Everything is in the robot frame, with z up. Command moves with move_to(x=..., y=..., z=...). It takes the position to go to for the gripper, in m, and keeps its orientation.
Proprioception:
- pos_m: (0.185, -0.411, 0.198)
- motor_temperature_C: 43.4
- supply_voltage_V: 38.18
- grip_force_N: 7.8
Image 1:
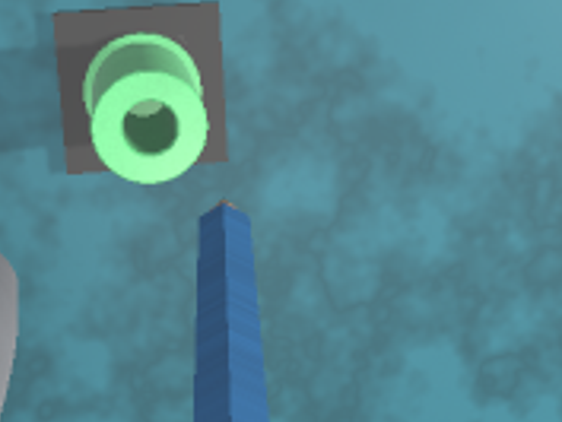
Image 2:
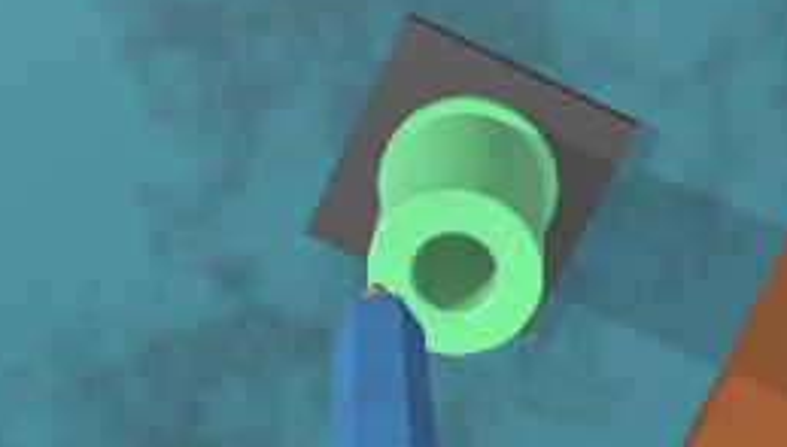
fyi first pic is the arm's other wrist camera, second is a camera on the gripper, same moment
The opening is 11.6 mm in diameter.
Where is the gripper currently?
(0.185, -0.411, 0.198)
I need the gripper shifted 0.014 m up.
move_to(x=0.185, y=-0.411, z=0.212)
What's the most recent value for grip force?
7.8 N
